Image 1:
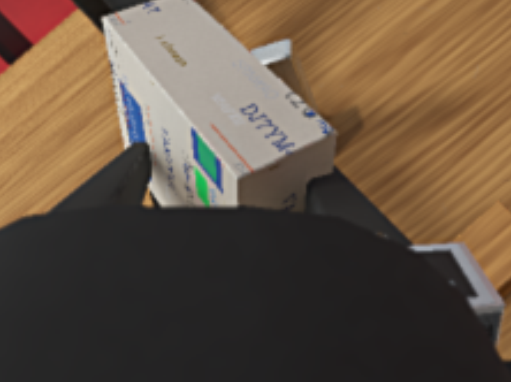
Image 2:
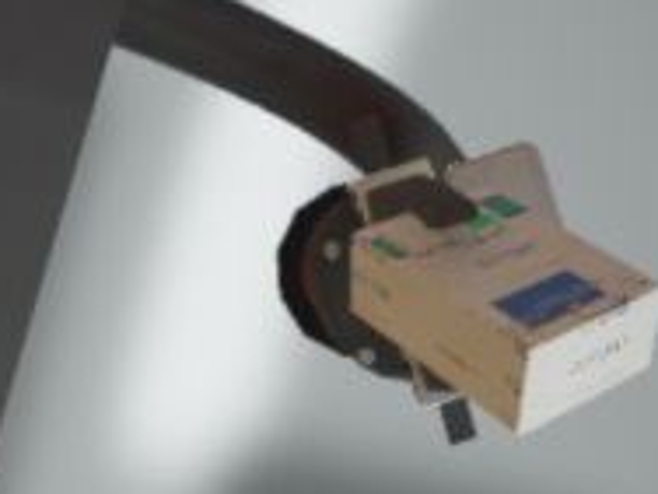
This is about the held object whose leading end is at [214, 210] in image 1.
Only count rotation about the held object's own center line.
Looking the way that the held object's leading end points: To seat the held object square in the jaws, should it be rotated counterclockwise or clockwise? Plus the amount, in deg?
32° clockwise
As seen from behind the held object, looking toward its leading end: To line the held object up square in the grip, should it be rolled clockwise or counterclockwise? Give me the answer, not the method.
clockwise
